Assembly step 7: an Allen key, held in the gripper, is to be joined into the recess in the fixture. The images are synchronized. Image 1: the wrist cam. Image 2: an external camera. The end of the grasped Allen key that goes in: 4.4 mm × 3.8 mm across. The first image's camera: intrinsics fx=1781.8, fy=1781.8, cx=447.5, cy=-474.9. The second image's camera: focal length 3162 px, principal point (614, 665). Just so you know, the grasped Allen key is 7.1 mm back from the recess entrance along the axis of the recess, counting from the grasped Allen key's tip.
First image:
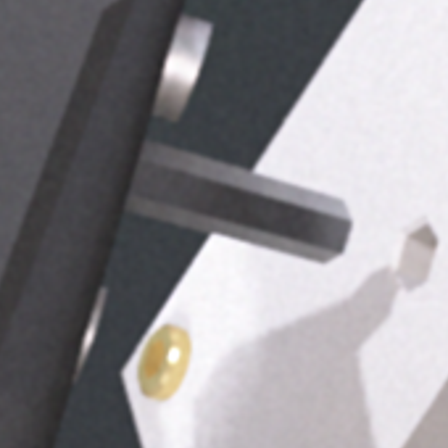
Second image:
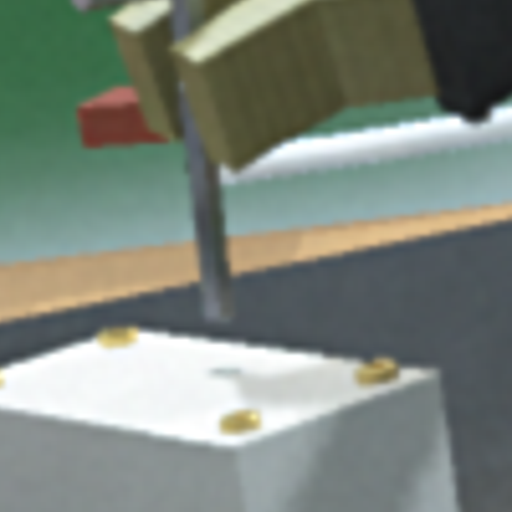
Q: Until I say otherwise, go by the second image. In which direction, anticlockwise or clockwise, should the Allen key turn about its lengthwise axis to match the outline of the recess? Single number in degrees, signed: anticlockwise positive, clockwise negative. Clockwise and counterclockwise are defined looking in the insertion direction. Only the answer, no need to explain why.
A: 4.2

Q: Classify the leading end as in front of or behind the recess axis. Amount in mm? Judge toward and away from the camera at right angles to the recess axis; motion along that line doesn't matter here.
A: 0.3 mm behind

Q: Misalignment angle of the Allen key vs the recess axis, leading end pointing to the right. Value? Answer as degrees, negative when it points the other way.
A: -3.0

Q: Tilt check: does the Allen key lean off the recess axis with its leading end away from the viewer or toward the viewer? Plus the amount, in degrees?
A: 1.3° away
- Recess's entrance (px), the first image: (412, 256)
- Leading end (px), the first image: (337, 232)
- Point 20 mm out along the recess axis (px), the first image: (181, 170)
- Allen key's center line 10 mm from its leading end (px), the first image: (216, 197)
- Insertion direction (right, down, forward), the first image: [0.76, 0.47, 0.45]
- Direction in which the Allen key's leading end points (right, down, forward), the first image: [0.78, 0.42, 0.47]
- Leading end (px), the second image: (219, 317)
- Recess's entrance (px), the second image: (224, 371)
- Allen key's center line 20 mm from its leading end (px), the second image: (203, 163)
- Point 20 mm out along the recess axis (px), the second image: (199, 219)
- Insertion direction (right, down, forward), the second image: [0.11, 0.94, 0.34]
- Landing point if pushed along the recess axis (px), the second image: (227, 370)
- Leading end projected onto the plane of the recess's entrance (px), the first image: (415, 261)

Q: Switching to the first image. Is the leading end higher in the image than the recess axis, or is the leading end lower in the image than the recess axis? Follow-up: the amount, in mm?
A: 0.3 mm lower

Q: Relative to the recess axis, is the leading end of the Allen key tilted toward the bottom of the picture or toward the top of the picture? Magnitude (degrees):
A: 3.3° up

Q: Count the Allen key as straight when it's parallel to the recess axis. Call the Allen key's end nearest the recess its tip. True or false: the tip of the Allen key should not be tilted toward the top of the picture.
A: True
